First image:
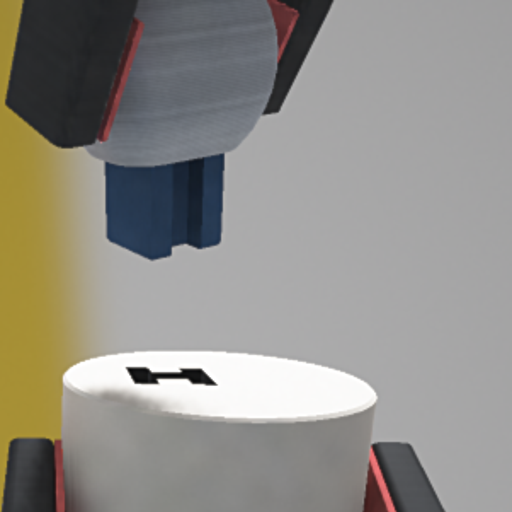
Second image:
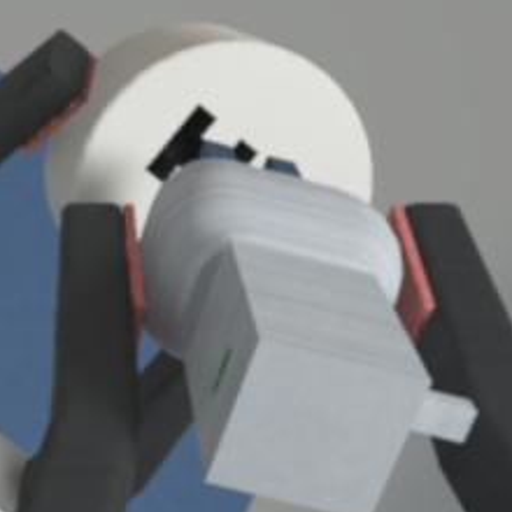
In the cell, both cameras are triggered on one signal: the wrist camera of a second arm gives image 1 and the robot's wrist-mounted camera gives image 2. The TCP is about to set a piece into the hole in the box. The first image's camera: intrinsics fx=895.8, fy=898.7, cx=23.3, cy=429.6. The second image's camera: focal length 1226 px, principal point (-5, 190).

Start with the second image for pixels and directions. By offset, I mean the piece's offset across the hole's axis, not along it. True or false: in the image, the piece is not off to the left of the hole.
False
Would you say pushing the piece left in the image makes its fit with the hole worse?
Yes
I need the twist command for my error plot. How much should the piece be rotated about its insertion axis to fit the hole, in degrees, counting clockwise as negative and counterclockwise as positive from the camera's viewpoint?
-25.5°
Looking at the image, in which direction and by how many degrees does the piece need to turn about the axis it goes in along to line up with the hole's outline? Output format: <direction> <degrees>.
clockwise 25.5
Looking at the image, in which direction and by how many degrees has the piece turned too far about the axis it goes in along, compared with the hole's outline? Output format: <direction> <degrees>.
counterclockwise 25.5
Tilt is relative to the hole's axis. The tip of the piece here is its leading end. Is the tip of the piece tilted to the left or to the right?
The tip is tilted to the right.
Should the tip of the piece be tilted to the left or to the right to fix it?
The tip should be tilted to the left.
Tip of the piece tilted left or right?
Right
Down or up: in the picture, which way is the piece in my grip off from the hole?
up
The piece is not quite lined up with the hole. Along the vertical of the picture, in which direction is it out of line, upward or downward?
Upward
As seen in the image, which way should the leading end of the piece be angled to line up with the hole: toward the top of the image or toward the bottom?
bottom
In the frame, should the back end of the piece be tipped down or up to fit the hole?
up
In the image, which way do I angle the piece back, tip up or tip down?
Tip down
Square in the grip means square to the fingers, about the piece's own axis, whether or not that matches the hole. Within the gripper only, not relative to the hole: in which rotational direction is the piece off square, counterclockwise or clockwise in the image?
Clockwise
